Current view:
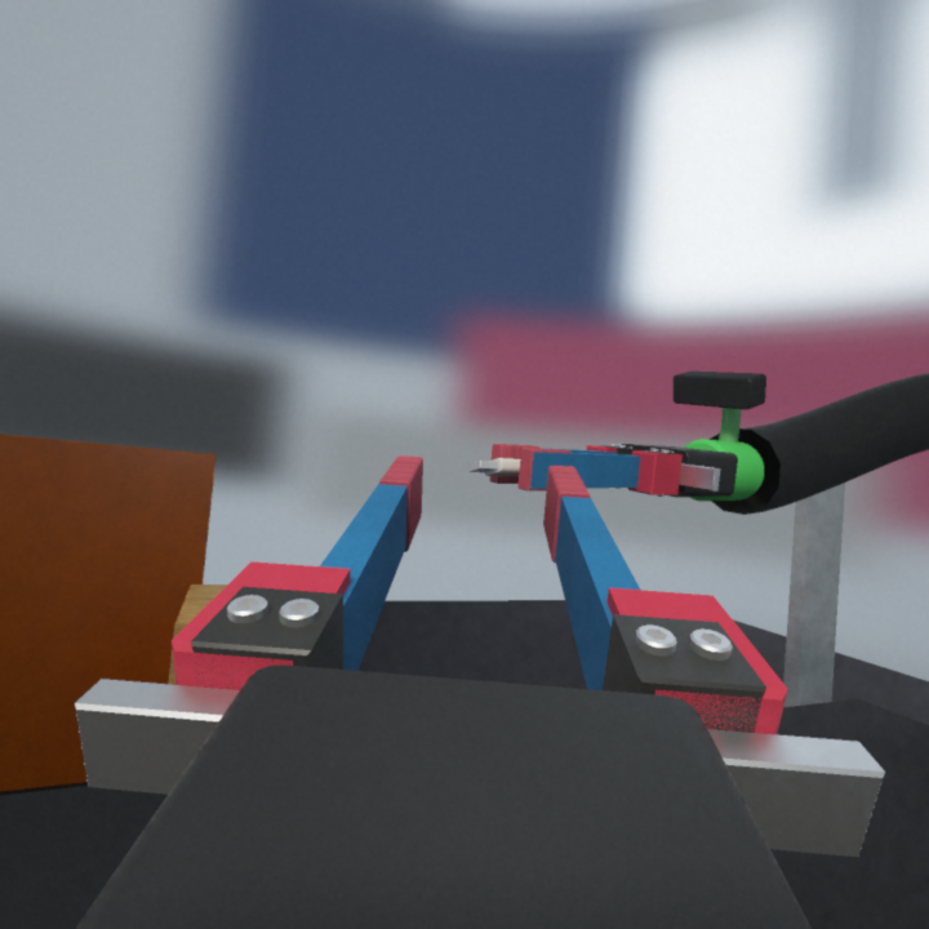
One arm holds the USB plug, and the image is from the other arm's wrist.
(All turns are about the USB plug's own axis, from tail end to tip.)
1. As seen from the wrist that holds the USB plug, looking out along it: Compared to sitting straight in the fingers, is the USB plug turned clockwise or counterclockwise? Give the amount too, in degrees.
Clockwise, 17 deg
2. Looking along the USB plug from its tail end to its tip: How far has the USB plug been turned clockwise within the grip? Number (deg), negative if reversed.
17
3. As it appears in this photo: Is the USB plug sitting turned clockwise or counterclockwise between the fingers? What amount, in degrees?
Counterclockwise, 17 deg
